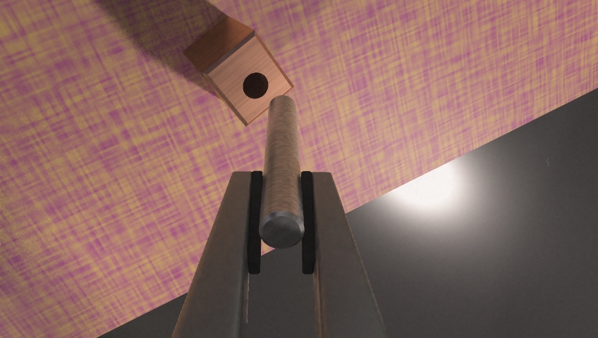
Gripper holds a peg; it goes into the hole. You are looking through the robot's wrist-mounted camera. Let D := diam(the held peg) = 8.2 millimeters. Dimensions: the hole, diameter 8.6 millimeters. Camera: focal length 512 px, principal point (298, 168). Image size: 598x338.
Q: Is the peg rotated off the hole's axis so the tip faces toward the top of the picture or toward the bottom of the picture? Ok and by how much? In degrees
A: 1 degree up
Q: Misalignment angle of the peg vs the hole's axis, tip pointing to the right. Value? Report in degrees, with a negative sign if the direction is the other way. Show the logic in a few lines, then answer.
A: Tip at (282, 107)
50 mm back along its center line: (281, 189)
If it were straight, that would be at (365, 176)
The difference has a component of 78.4 px to the left
At about 4.43 px/mm, that's 78.4 / 4.43 = 17.7 mm
Its rear end leans asin(17.7 / 50) = 21° that way, so its tip points to the right
=> 21
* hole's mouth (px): (255, 85)
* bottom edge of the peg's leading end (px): (282, 118)
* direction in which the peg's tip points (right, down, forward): [-0.03, -0.45, 0.89]
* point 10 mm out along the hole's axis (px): (265, 94)
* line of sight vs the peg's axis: 20 degrees
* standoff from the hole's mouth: 18.9 mm
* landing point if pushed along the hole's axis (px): (262, 90)
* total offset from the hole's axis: 2.8 mm
